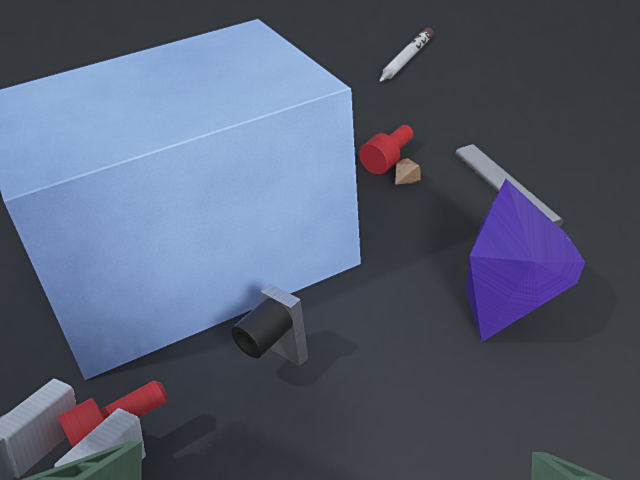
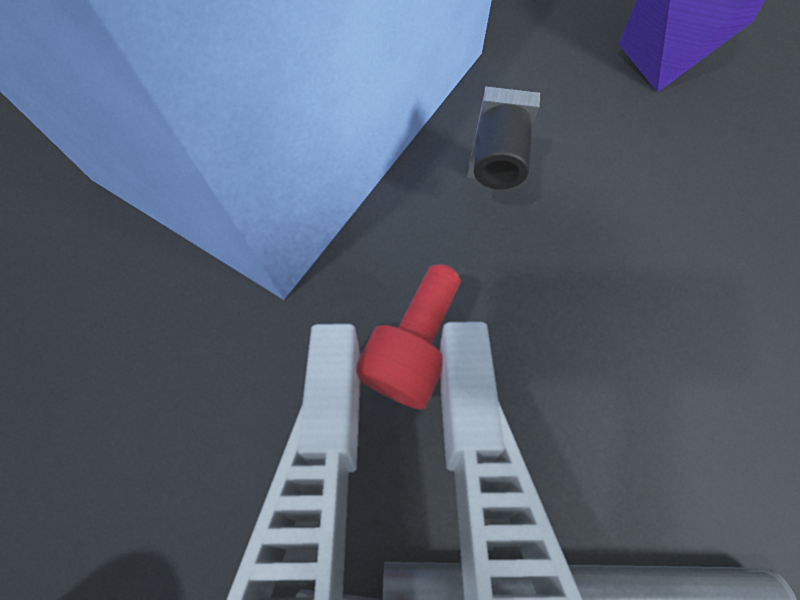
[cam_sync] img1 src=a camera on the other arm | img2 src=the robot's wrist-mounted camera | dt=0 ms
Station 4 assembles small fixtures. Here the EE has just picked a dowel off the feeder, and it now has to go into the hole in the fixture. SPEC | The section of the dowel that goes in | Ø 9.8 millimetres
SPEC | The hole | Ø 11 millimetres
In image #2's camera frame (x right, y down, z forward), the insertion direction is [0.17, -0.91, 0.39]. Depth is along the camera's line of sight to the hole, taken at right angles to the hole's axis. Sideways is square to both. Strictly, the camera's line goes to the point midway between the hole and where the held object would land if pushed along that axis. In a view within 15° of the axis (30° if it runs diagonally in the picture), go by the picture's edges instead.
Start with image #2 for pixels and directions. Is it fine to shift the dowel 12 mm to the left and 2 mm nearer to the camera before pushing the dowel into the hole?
No. That move goes the wrong way. Tilt the dowel's tail end 16 deg to the right, pivoting on its tip. Move the dowel 12 mm to the right and 2 mm nearer to the camera. Then push it straight in.
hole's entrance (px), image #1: (245, 342)
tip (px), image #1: (163, 389)
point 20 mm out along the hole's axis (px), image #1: (209, 374)
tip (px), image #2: (446, 271)
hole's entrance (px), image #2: (500, 173)
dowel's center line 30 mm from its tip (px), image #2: (400, 365)
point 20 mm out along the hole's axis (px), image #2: (495, 228)
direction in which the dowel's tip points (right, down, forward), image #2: [0.44, -0.83, 0.34]
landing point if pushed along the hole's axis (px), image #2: (460, 175)
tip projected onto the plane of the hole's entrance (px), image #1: (225, 335)
